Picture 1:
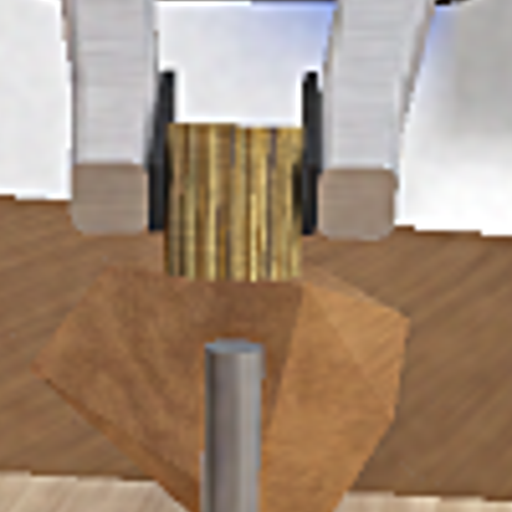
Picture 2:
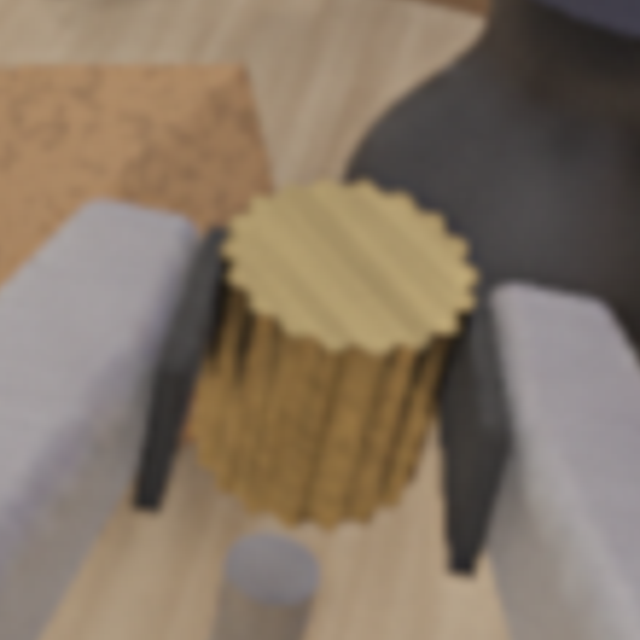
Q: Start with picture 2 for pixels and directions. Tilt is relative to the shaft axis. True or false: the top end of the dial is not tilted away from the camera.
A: True
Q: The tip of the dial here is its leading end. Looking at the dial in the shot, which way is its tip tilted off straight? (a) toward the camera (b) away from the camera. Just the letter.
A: b
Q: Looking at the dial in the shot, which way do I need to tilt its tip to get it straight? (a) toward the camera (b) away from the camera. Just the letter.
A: a
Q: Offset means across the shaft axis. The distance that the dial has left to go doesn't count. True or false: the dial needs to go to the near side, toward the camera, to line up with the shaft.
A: True
